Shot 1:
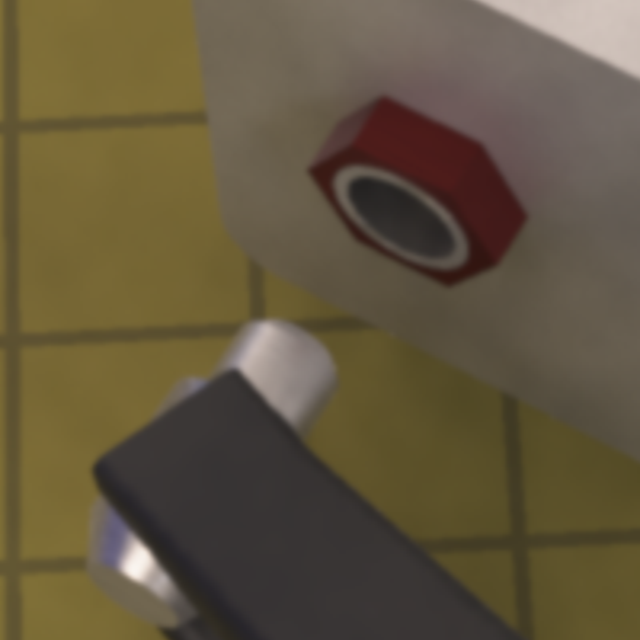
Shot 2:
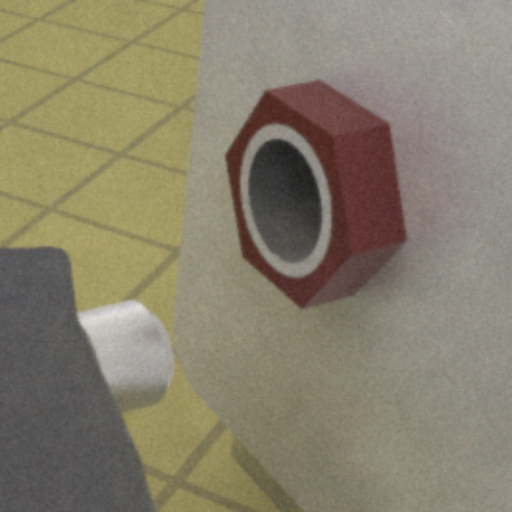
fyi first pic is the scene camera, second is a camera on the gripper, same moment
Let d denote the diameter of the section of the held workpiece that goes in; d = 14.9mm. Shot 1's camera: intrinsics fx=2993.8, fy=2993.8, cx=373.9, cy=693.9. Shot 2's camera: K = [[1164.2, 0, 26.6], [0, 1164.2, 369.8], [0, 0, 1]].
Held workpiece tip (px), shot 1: (298, 346)
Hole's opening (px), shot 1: (401, 218)
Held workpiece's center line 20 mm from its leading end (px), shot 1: (218, 466)
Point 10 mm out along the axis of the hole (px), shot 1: (359, 281)
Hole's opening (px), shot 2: (283, 201)
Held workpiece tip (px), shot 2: (155, 349)
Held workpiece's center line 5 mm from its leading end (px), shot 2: (123, 357)
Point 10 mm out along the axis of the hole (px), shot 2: (213, 217)
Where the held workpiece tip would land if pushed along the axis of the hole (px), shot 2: (219, 331)
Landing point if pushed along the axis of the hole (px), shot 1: (338, 284)
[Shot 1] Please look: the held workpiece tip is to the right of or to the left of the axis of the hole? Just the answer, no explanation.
Left
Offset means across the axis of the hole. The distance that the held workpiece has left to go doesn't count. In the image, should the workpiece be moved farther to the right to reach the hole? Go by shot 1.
Yes
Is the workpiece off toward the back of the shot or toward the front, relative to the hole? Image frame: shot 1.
Toward the back
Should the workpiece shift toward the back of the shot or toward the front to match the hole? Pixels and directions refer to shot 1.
Toward the front
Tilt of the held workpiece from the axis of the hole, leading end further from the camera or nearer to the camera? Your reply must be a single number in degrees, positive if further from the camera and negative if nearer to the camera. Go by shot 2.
0
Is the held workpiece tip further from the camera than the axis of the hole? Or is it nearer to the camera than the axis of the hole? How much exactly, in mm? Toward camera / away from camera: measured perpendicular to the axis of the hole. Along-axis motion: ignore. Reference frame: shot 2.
23.4 mm further
